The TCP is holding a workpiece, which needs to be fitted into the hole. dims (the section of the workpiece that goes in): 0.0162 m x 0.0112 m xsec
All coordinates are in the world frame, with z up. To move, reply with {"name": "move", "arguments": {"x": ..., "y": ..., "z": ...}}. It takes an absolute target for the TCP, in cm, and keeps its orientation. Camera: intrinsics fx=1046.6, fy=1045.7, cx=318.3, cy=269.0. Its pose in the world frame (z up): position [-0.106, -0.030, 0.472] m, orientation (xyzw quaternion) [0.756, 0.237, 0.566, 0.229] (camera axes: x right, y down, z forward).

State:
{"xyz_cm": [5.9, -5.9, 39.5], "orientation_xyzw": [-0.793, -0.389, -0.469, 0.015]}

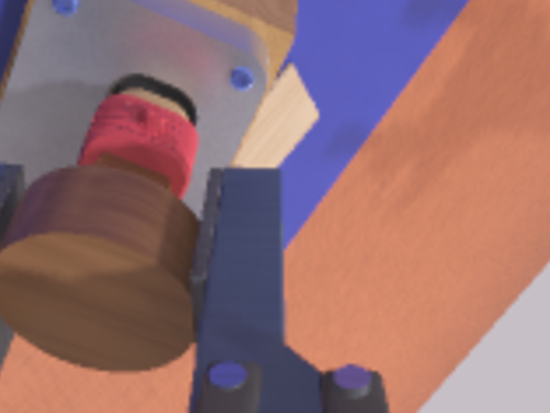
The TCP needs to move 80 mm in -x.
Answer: {"name": "move", "arguments": {"x": -2.1, "y": -5.9, "z": 39.5}}
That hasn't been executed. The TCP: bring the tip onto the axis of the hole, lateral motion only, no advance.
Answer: {"name": "move", "arguments": {"x": 5.9, "y": -5.9, "z": 39.5}}
